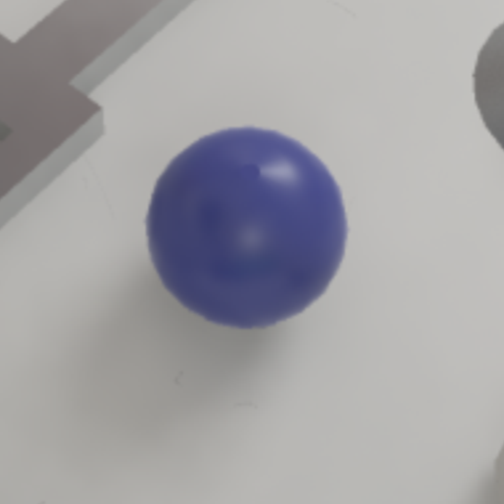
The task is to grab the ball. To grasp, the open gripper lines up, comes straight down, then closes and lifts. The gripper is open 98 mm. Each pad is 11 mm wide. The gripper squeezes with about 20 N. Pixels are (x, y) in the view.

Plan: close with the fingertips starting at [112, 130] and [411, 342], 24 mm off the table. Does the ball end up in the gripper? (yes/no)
yes
